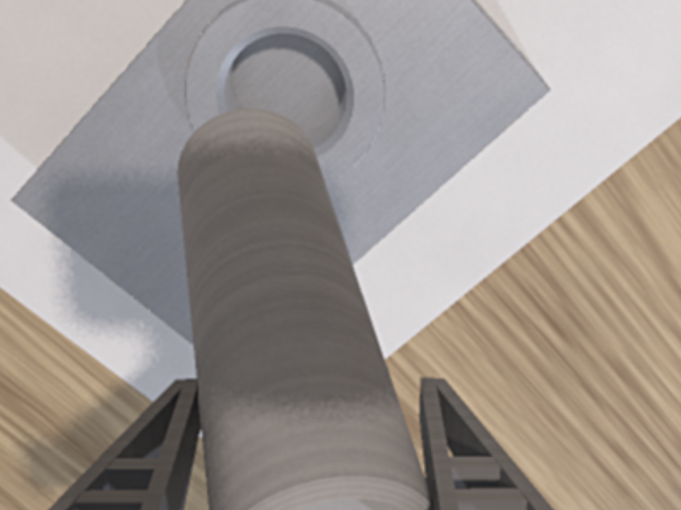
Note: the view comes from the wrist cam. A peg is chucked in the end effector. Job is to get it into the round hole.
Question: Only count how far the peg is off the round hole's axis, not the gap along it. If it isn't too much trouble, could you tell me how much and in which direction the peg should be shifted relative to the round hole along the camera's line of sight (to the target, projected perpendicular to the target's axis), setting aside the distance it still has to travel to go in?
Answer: 3.3 mm toward the camera

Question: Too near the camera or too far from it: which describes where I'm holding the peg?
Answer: Too far from it.

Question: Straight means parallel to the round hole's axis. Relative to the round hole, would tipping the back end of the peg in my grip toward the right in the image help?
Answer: No

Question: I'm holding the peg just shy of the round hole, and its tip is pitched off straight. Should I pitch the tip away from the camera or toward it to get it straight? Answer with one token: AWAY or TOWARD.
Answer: AWAY

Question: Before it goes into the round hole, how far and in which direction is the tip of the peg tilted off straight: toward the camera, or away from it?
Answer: 7° toward the camera

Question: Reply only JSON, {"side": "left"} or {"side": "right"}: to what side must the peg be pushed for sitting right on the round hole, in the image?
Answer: {"side": "right"}

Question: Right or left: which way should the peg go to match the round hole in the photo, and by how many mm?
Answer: Right, 4.0 mm
